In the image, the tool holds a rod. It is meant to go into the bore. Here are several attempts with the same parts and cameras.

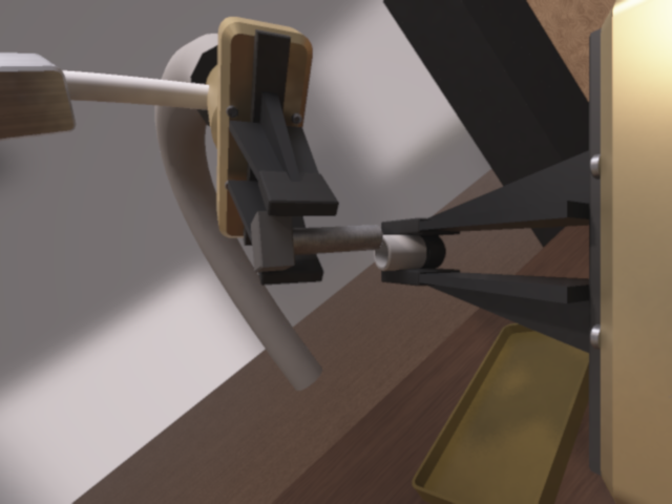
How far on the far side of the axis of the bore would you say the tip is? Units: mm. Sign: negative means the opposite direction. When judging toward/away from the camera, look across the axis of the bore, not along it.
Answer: -4
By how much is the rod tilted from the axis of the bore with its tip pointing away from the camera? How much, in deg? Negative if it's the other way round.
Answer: -1
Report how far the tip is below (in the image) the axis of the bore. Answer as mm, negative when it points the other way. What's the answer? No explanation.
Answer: -5
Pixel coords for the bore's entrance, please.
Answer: [381, 253]
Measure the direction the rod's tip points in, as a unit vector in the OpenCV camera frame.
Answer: [0.94, -0.06, 0.34]

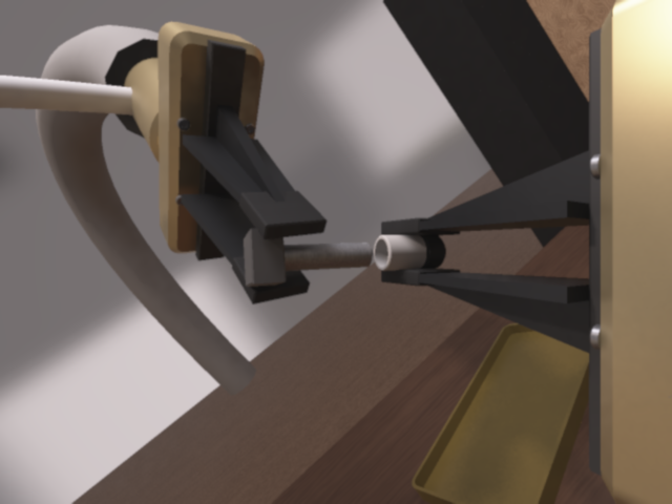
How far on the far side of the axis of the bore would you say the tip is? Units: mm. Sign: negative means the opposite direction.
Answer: 0
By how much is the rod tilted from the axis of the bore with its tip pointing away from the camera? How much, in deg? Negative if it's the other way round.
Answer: 0
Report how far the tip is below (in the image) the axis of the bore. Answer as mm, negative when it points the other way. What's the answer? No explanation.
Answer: 0
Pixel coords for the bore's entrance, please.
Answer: [381, 253]
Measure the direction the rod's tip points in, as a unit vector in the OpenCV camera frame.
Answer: [0.93, -0.03, 0.35]

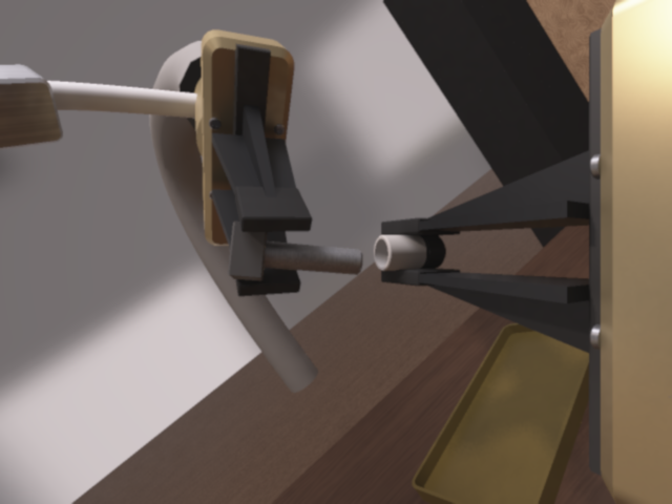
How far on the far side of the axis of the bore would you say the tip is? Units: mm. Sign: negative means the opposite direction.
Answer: -3
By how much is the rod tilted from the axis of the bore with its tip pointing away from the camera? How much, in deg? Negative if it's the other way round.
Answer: -10
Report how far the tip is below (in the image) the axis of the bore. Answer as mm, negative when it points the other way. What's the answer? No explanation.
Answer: 3
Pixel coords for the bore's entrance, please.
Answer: [381, 253]
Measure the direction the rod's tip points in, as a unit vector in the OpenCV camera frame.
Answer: [0.98, 0.09, 0.18]

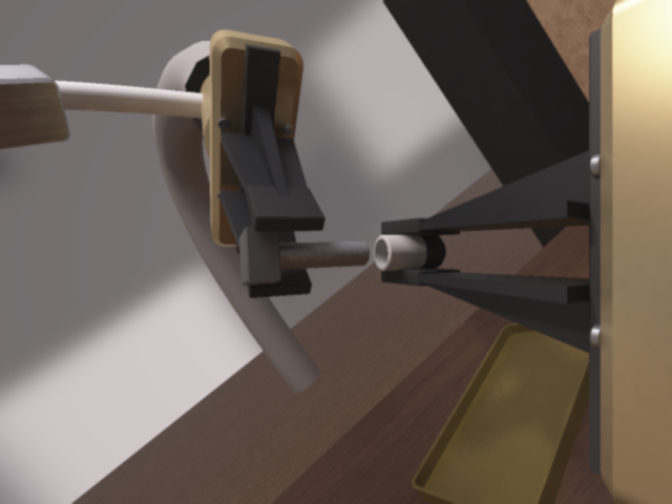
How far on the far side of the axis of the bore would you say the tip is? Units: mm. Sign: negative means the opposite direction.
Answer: 0
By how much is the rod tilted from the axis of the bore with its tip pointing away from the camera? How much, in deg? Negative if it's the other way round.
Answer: 0
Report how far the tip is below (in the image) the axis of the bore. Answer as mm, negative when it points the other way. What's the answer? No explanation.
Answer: 0
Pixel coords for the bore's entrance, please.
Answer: [381, 253]
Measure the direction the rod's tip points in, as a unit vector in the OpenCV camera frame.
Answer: [0.93, -0.03, 0.35]

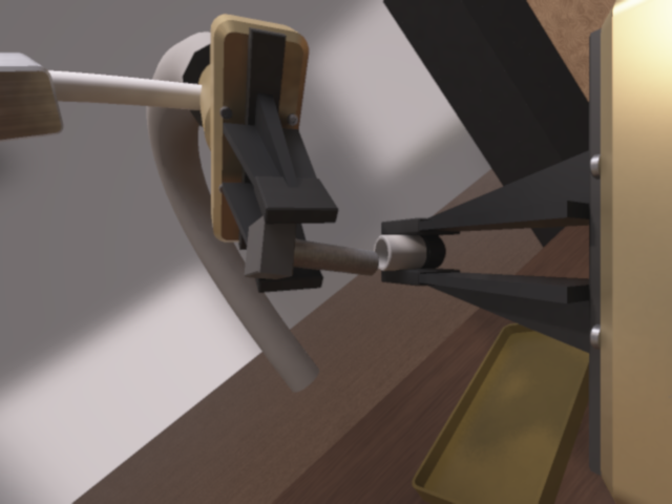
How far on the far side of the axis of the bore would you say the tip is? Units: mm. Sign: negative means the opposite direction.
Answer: -3
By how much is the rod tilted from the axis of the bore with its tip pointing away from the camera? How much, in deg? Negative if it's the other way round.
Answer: 6
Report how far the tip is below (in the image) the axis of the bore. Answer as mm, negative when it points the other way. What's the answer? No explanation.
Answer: 4
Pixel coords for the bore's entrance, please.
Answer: [381, 253]
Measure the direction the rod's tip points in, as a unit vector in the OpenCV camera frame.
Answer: [0.89, 0.13, 0.44]
